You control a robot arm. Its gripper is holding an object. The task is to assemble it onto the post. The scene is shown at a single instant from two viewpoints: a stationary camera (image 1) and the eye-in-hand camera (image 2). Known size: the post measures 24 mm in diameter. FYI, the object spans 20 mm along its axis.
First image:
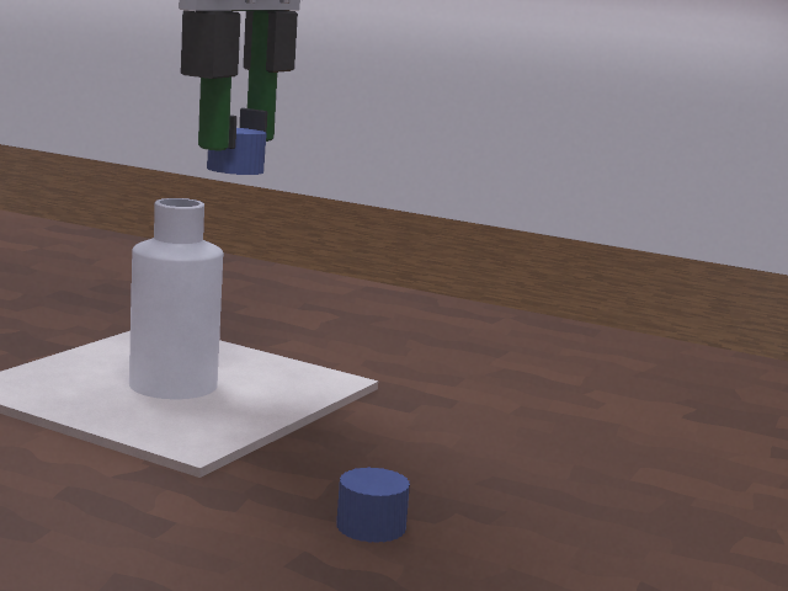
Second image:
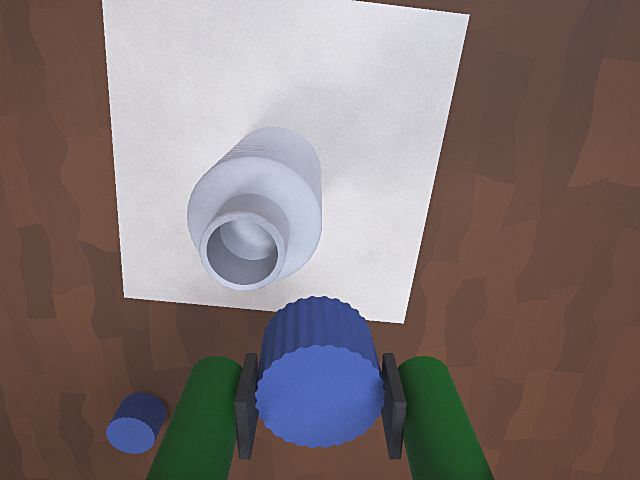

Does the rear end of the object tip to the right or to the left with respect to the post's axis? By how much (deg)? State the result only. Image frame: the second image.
2.4 degrees right
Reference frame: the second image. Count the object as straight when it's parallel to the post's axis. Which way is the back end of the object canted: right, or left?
It's canted right.
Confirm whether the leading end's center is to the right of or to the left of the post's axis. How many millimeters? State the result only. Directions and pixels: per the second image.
24 mm right
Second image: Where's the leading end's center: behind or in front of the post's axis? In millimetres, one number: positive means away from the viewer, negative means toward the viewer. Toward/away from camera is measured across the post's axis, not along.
14
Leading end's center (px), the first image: (235, 170)
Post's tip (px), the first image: (179, 202)
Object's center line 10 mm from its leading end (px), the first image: (236, 150)
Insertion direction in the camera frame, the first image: [-0.08, 0.96, 0.26]
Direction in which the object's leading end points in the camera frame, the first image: [-0.09, 0.97, 0.22]
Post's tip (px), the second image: (242, 253)
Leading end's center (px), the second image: (317, 343)
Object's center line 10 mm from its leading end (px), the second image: (318, 369)
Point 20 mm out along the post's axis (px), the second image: (227, 288)
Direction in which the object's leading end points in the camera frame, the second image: [-0.04, -0.38, 0.93]
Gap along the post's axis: 16 mm
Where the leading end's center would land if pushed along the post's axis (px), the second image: (317, 310)
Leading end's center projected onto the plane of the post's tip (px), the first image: (233, 202)
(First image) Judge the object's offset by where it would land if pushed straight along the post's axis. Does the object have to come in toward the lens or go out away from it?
in
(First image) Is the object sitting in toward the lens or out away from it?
out
